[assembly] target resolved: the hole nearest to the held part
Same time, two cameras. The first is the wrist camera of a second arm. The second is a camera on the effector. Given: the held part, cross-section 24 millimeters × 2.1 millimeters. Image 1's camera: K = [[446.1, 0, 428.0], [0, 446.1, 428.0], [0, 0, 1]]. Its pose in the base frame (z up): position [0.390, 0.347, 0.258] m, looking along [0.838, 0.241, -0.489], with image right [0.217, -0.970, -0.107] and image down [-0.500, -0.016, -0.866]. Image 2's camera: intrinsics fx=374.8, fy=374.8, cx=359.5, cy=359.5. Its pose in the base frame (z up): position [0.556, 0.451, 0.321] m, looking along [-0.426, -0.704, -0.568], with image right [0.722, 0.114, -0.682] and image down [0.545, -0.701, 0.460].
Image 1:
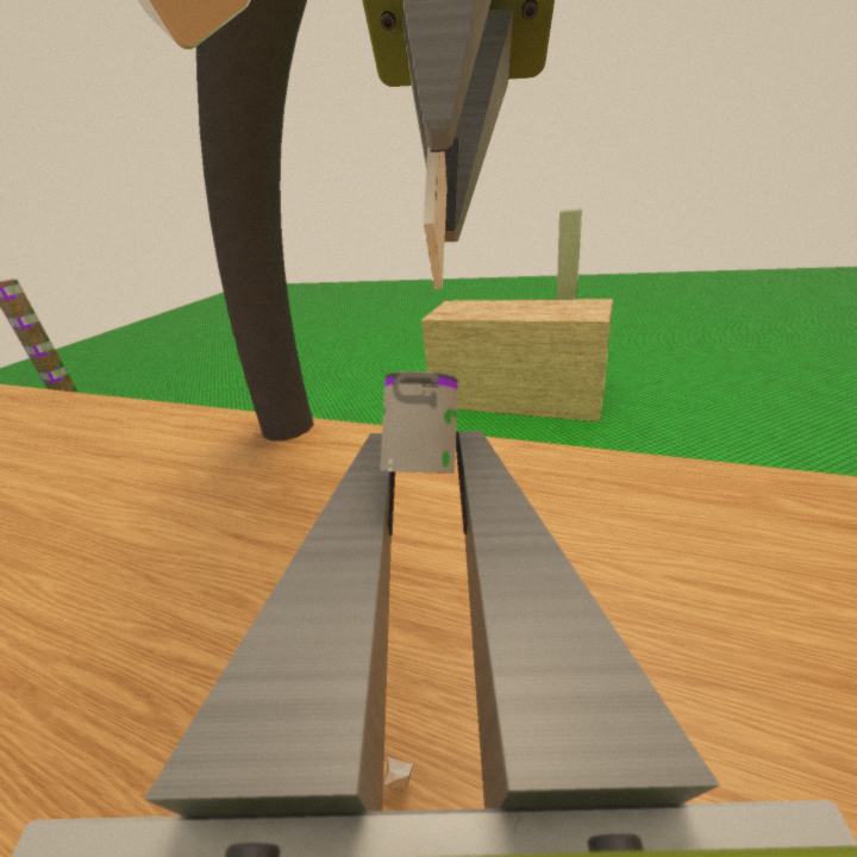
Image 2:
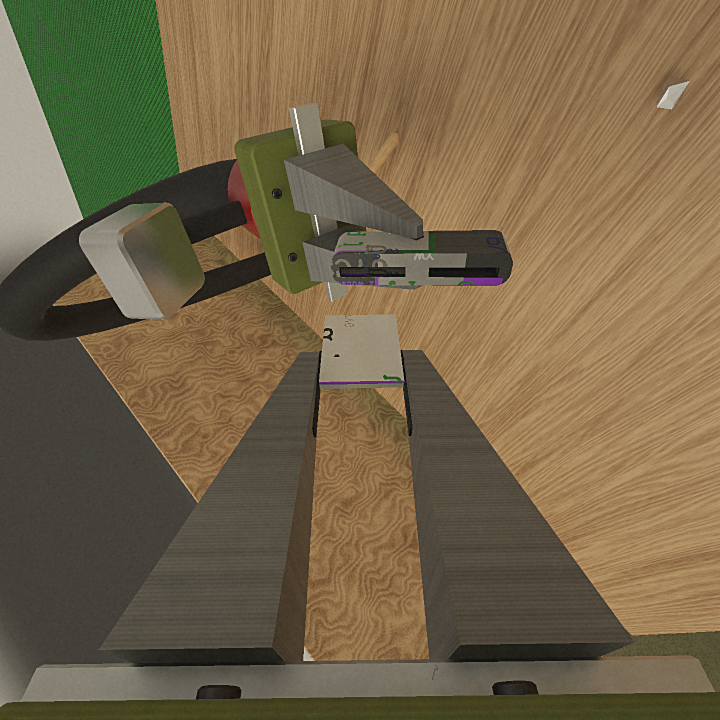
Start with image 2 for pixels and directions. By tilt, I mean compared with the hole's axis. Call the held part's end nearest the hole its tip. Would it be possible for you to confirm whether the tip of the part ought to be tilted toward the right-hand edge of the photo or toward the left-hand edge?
It ought to be tilted toward the right-hand edge.

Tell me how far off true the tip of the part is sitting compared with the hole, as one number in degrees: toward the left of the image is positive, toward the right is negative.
7°

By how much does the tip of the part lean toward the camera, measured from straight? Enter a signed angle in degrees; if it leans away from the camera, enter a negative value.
-2°

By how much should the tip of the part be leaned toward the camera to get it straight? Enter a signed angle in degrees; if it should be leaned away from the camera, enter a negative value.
2°

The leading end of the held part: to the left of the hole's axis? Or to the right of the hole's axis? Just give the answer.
Left

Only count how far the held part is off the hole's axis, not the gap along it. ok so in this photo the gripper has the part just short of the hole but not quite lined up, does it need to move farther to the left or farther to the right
farther to the right

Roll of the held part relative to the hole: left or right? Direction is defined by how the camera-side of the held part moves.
Right
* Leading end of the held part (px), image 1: [433, 260]
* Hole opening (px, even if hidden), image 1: [429, 388]
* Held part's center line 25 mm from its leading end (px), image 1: [438, 168]
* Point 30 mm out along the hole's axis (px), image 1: [434, 259]
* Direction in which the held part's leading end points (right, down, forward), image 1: [-0.05, 0.97, -0.23]
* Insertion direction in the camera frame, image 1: [-0.04, 0.99, -0.10]
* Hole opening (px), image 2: [372, 272]
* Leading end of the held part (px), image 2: [360, 316]
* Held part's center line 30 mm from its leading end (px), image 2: [361, 380]
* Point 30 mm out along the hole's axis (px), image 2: [363, 318]
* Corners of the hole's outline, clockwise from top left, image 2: [339, 267], [405, 267], [405, 277], [340, 276]
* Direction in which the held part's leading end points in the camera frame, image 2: [-0.01, -0.69, 0.72]
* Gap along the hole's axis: 29 mm
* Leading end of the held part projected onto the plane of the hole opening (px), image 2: [369, 271]
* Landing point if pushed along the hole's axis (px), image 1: [428, 387]
